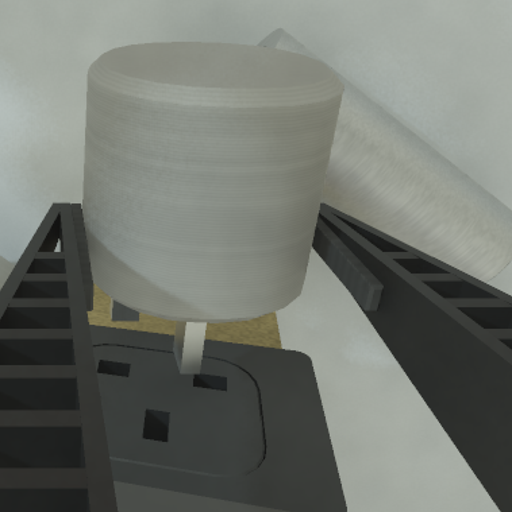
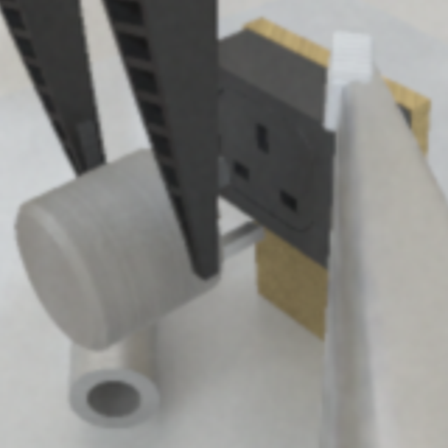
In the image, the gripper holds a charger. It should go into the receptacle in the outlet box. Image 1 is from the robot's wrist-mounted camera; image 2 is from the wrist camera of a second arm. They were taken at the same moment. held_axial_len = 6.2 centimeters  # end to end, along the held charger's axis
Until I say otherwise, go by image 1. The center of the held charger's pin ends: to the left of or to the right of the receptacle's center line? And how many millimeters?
3.0 mm right

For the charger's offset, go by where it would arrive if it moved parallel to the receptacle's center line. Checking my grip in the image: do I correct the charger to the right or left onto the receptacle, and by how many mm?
Left, 3.0 mm

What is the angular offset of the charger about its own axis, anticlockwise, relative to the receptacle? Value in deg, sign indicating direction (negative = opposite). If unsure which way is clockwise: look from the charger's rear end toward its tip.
13

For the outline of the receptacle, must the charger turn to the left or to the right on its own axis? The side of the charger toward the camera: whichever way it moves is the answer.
Left

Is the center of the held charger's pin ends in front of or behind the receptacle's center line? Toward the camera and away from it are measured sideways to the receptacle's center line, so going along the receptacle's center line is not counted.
Behind
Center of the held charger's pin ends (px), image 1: (178, 342)
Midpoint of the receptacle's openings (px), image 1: (158, 401)
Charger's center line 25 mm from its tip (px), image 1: (190, 242)
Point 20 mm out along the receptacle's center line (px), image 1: (166, 324)
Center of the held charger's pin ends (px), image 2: (229, 190)
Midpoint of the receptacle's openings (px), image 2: (263, 159)
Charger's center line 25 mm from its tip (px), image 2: (162, 225)
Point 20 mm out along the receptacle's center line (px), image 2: (210, 187)
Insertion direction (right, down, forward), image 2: [0.69, -0.37, 0.62]
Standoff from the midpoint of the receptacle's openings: 10.8 mm
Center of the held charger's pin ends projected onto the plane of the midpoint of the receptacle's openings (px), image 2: (257, 176)
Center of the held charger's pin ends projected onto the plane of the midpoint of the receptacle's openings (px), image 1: (174, 381)

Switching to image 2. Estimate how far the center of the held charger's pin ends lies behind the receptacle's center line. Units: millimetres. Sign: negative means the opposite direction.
7.4
